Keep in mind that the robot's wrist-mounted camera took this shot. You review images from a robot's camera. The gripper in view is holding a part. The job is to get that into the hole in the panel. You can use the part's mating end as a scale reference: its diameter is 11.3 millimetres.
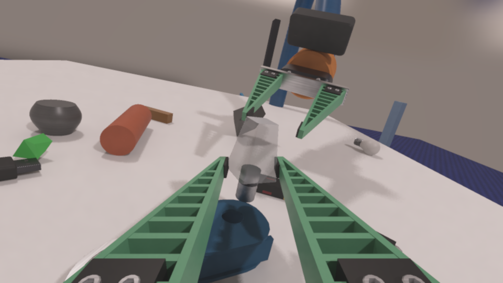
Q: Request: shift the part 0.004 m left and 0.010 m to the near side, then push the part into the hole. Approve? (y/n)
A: Yes. It's already straight, so go ahead.
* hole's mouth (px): x=232, y=215
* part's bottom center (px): x=244, y=197
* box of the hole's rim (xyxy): [221, 209, 243, 223]
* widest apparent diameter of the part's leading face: 18 px
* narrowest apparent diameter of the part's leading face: 9 px
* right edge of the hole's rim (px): x=243, y=218
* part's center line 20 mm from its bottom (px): x=251, y=166
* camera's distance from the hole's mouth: 13.7 cm
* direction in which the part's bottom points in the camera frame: [-0.21, 0.93, 0.29]
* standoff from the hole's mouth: 0.007 m
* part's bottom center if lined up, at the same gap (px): x=234, y=205
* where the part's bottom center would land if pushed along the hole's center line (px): x=242, y=207
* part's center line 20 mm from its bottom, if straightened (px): x=251, y=166
